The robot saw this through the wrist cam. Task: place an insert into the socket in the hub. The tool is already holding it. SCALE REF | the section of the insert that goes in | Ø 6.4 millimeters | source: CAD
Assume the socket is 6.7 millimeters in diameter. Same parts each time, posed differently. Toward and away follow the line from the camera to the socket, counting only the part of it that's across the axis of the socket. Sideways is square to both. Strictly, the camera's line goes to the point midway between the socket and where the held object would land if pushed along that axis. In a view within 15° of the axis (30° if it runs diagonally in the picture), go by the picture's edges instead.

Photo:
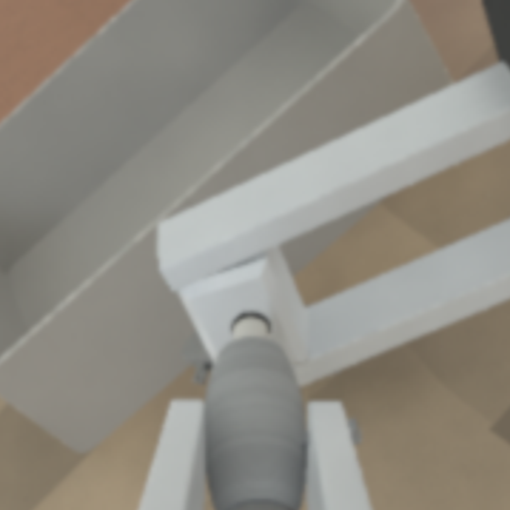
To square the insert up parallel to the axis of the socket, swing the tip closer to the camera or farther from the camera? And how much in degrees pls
9° farther
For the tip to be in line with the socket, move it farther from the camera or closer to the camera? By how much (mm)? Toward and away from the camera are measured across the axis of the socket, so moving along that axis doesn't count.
0.0 mm

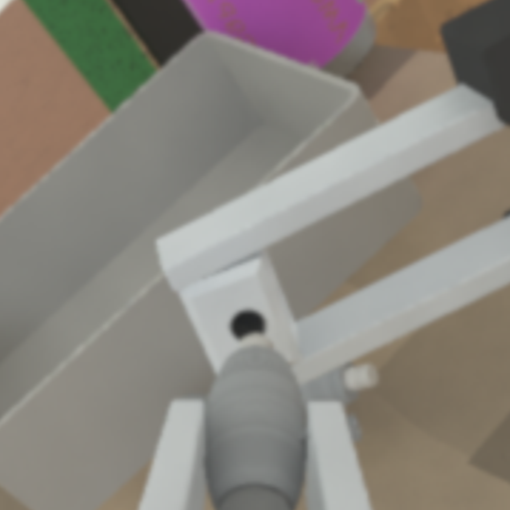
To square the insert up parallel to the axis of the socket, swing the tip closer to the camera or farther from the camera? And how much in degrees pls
9° farther
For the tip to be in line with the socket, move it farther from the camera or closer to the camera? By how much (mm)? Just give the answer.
1.3 mm farther

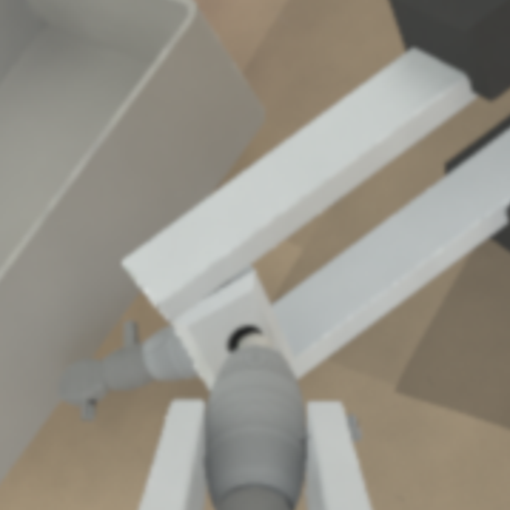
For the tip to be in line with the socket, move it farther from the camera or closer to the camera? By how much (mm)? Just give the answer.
1.6 mm closer

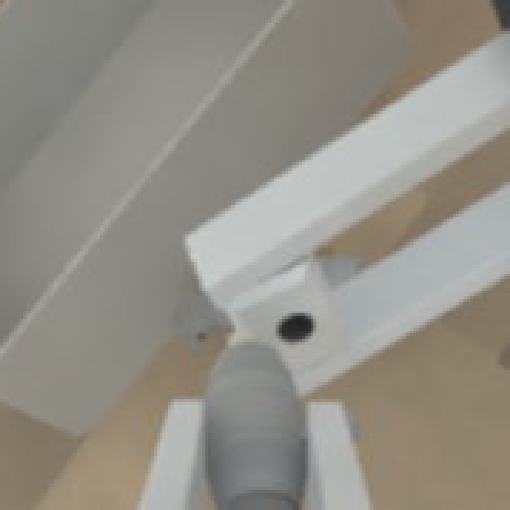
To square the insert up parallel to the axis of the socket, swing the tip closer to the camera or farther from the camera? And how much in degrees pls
3° closer
